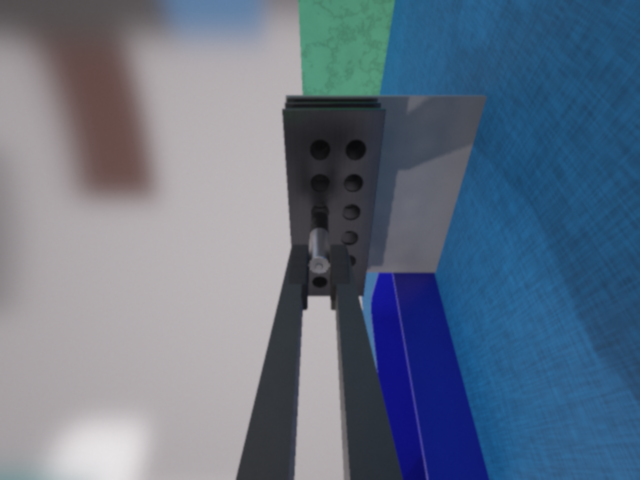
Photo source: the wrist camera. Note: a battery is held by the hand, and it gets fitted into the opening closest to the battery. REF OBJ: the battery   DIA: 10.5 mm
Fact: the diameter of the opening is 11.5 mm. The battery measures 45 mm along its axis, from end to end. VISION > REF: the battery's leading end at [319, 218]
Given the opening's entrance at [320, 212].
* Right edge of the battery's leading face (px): [328, 218]
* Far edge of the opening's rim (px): [320, 220]
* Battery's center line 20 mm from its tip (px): [319, 237]
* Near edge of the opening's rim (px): [320, 204]
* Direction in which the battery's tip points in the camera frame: [0.01, -0.59, 0.81]
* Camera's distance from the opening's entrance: 19.3 cm
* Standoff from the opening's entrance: 8.0 mm
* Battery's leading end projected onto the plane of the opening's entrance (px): [319, 212]

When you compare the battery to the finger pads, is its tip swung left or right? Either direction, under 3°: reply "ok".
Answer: ok
